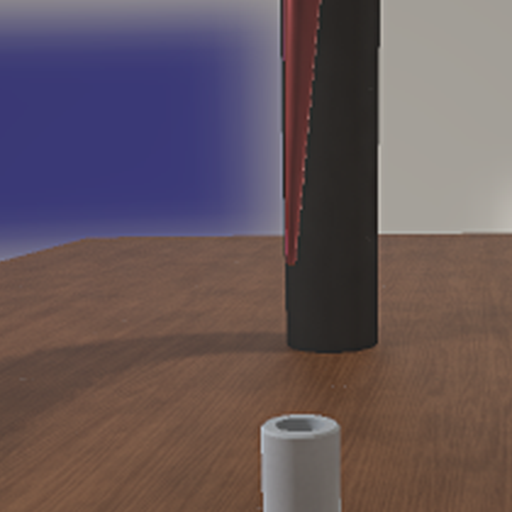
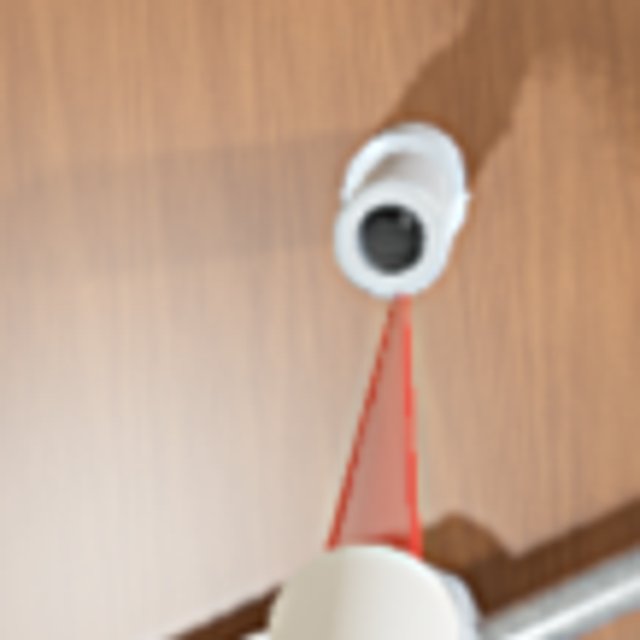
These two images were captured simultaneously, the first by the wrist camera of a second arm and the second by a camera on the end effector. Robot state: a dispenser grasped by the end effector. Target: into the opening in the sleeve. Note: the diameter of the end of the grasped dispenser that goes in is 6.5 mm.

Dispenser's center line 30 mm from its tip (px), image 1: (300, 44)
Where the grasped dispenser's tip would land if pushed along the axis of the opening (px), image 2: (407, 266)
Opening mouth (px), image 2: (390, 239)
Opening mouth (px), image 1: (300, 424)

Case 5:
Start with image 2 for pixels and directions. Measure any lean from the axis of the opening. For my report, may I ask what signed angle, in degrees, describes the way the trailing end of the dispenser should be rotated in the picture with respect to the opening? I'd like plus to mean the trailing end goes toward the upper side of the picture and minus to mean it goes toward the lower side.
+12°

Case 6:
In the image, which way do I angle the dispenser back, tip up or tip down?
Tip down
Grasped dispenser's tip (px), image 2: (400, 298)
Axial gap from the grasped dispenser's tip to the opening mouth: 22 mm
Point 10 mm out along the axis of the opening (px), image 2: (387, 250)

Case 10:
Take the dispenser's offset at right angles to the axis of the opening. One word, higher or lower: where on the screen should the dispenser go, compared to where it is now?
higher

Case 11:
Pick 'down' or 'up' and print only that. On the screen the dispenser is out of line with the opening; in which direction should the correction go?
up
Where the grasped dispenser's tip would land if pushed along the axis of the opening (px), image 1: (294, 418)

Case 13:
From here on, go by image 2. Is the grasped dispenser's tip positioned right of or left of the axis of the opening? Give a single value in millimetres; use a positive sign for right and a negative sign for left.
2

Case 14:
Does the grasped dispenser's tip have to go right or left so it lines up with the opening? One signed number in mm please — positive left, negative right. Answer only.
2
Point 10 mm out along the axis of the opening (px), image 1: (298, 354)
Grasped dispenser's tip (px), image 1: (290, 263)
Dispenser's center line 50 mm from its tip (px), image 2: (366, 616)
